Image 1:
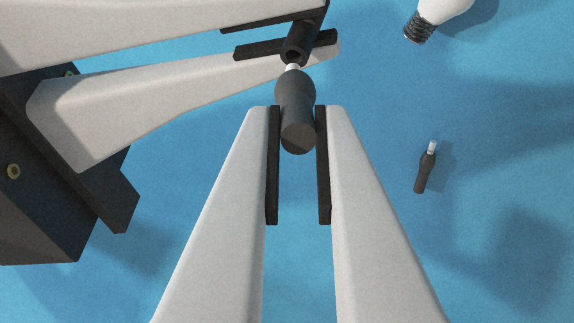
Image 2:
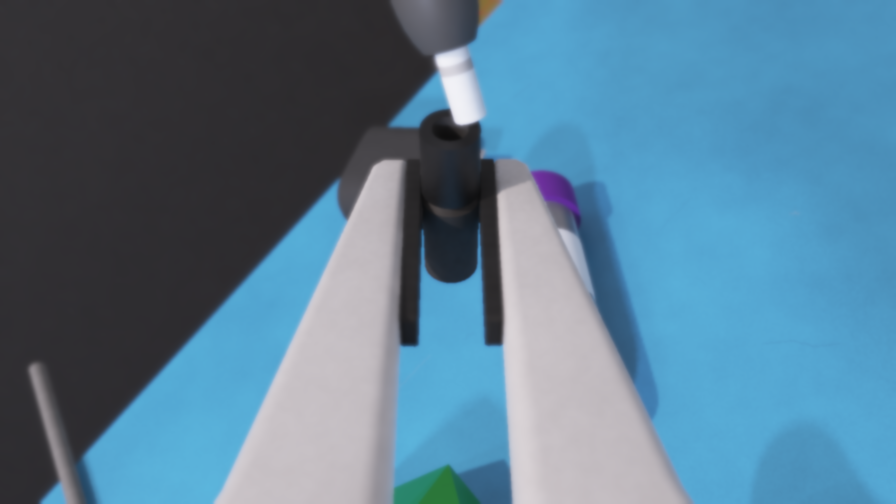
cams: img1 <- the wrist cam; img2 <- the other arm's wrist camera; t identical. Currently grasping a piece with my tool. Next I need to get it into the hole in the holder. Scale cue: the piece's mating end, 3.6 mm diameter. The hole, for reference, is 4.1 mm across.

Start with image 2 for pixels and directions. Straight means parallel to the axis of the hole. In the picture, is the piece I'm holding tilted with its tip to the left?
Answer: No

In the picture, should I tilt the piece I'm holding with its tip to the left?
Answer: Yes

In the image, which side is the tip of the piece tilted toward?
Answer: Right

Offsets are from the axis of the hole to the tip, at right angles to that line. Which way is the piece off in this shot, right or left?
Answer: It's off to the right.

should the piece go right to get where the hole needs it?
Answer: no

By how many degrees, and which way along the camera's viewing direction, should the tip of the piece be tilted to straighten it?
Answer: 23° away from the camera

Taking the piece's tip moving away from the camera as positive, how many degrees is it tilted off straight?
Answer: -23°

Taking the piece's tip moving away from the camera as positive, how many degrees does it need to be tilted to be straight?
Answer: 23°
